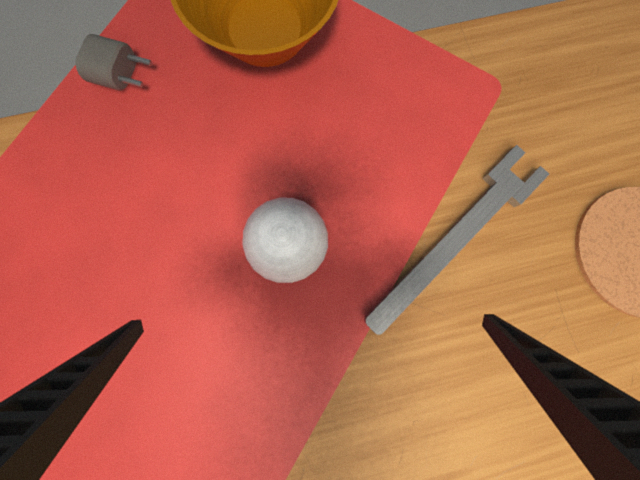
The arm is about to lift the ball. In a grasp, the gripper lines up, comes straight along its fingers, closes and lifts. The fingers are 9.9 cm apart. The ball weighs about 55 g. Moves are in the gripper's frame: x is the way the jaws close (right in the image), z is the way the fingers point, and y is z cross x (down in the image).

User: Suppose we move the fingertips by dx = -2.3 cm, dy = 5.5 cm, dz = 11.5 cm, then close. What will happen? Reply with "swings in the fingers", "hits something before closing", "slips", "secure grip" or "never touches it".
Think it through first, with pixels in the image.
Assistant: Open fingertips: [209, 291] and [353, 289]
Their height above the table: 1.5 cm
Way in: clear.
Between the pads: nothing. They close 0.6 cm to the side of it.
Answer: never touches it

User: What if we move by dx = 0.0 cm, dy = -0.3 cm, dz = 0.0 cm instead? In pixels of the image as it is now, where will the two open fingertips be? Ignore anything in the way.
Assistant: [140, 315] and [484, 309]

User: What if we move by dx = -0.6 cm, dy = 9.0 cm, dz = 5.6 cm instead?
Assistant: [214, 399] and [392, 395]
